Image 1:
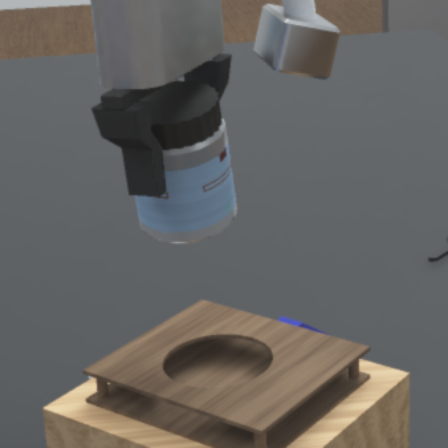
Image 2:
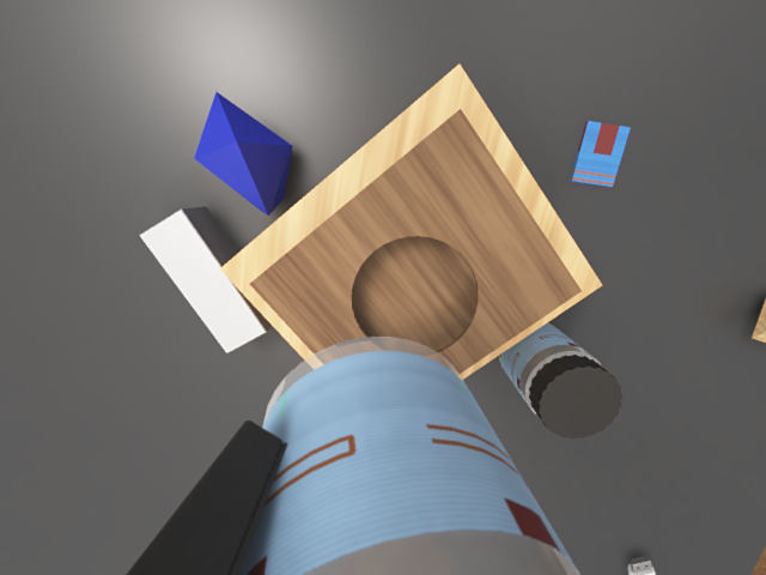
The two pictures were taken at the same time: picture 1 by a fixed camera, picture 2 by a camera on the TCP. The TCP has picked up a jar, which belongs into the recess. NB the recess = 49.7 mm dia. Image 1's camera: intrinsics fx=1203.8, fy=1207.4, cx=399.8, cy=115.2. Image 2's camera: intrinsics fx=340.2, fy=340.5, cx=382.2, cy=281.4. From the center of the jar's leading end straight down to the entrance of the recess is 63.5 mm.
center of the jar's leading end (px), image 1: (189, 218)
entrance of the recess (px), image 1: (218, 359)
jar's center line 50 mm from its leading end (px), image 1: (173, 119)
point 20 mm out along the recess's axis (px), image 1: (215, 319)
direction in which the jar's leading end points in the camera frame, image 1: [0.05, 0.88, 0.47]
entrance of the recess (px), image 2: (414, 299)
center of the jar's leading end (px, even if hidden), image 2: (369, 419)
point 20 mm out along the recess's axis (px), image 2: (420, 318)
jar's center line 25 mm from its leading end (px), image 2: (391, 543)
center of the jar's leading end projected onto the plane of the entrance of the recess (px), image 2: (375, 314)
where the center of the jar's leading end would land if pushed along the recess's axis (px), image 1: (197, 347)
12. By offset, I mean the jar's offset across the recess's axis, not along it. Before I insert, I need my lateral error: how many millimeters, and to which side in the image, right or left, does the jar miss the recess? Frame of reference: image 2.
16 mm, left
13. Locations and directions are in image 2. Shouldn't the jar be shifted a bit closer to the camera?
Yes
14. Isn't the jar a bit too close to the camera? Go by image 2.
No
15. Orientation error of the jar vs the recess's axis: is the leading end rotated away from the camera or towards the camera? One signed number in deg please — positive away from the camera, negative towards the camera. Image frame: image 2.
-7
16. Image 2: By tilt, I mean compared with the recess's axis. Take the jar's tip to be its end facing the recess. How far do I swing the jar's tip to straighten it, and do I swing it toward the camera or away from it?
7°, away from the camera
